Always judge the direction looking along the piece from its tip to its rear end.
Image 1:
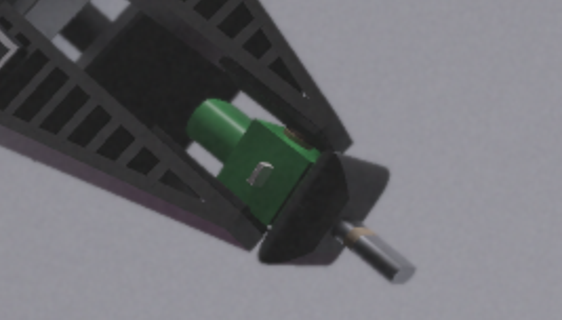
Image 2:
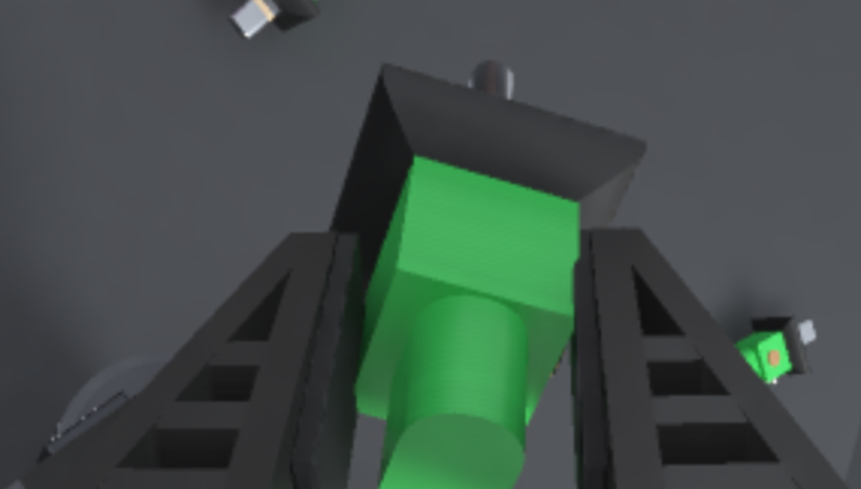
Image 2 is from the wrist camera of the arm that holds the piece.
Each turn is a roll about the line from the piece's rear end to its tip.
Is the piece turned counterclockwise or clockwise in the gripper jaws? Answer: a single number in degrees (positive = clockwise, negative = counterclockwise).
-20
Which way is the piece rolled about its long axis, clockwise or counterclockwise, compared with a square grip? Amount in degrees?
20° counterclockwise
